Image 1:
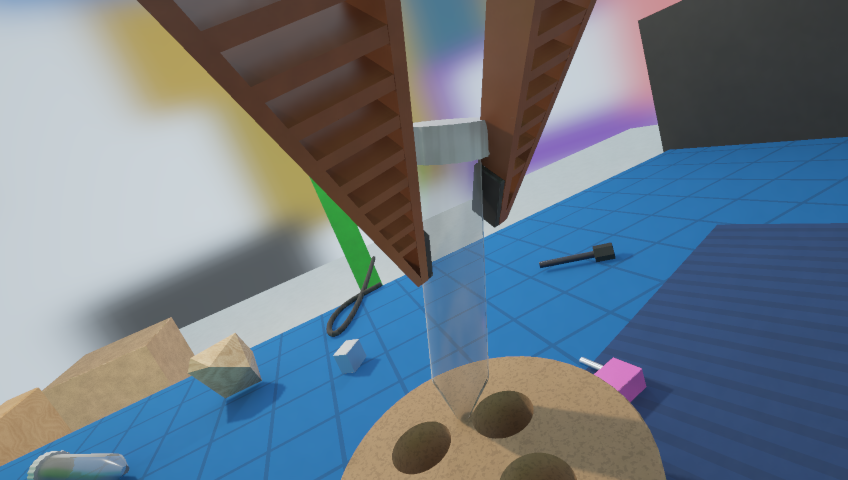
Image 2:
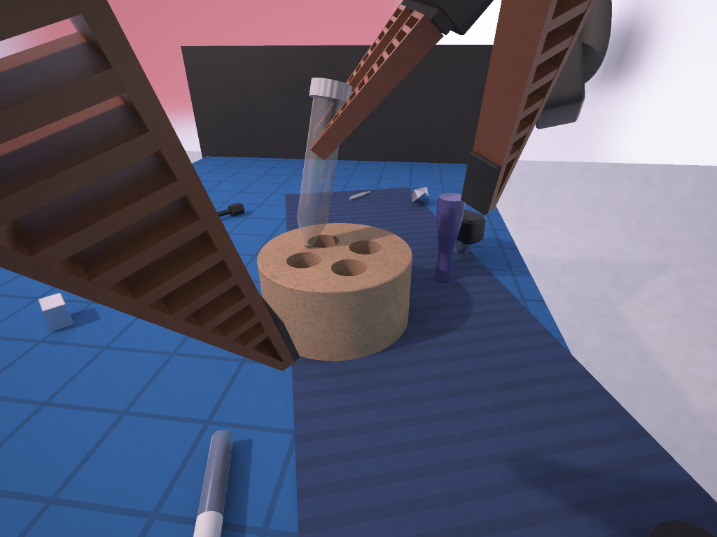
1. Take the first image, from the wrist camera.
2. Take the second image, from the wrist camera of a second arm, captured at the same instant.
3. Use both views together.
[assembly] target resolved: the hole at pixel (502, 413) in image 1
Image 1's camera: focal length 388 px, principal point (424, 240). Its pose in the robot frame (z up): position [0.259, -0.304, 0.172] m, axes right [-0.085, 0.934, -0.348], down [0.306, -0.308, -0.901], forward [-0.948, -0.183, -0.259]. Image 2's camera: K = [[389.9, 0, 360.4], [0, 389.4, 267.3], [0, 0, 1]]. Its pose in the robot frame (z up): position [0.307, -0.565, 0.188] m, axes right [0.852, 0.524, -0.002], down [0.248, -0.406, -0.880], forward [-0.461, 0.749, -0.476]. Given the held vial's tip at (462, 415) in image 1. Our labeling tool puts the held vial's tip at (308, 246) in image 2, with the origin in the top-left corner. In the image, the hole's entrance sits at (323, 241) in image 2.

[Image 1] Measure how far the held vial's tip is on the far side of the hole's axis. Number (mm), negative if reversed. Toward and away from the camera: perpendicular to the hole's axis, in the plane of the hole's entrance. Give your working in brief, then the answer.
Image 1: tip at (462, 415), hole at (502, 413)
Image 2: tip at (308, 246), hole at (323, 241)
Let g be the gap along the axis, d the offset away from image 1's camera, and s the offset to the right in image 1
s ≈ -16.3 mm
In image 1 it looks 4.4 mm out along the axis: 0.75 g + 0.66 d + 0.04 s = 4.4
In image 2 it looks -12.9 mm across the axis (right is positive): -0.9 d + 0.43 s = -12.9
Solving: g = 1.0 mm, d = 6.5 mm
=> 6.5
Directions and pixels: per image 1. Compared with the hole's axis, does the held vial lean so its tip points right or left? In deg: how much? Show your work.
Tip at (462, 415)
50 mm back along its center line: (456, 316)
If it were straight, that would be at (423, 319)
The difference has a component of 31.6 px right
At about 2.49 px/mm, that's 31.6 / 2.49 = 12.7 mm
Its upper end leans asin(12.7 / 50) = 15° that way, so its tip points left
=> Left, 15°
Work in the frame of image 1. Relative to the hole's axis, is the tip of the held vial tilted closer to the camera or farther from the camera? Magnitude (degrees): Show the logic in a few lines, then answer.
If it were straight, the held vial would be seen about 50° from end-on
It's seen about 45° from end-on
Its upper end leans 50 - 45 = 5° closer to the camera, so its tip points farther from the camera
=> Farther, 5°
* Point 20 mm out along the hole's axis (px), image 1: (487, 374)
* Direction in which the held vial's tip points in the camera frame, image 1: [0.09, 0.94, 0.34]
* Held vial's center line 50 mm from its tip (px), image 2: (317, 185)
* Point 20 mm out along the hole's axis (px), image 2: (322, 218)
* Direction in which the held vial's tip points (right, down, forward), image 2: [-0.18, 0.94, 0.28]
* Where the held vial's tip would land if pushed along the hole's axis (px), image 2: (308, 247)
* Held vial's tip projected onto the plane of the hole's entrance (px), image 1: (463, 417)
